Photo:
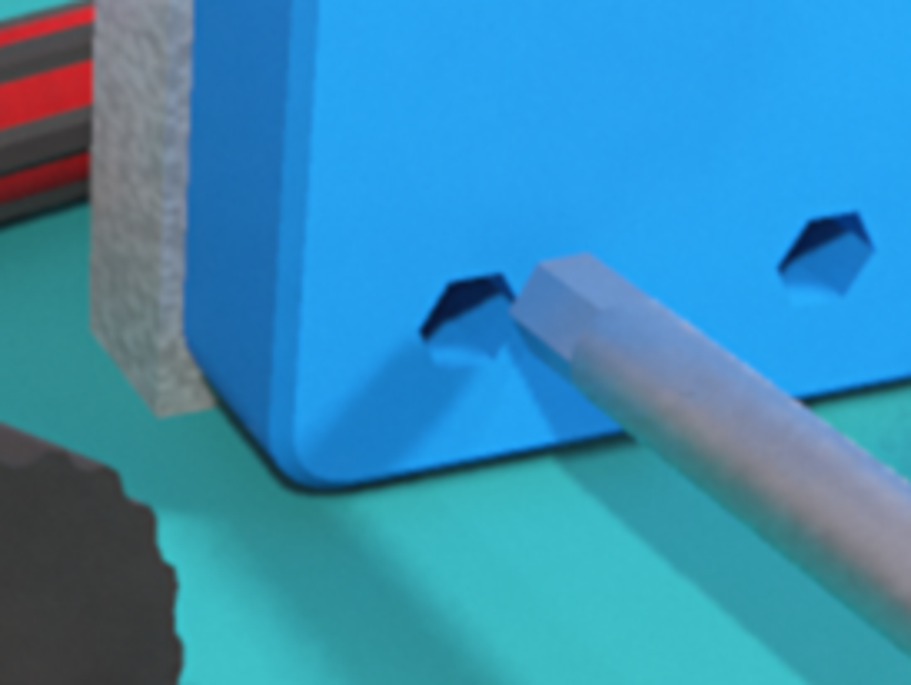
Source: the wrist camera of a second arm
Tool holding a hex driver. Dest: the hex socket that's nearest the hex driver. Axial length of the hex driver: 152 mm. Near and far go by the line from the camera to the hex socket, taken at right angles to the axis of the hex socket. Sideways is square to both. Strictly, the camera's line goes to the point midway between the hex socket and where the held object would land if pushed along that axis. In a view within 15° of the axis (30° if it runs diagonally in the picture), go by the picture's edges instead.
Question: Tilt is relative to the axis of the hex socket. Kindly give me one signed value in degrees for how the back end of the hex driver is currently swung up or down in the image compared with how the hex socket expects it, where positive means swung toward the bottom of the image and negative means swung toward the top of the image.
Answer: -4°

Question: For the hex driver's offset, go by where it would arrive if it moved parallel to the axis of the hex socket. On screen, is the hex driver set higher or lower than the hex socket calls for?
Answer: higher

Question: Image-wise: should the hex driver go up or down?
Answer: Down
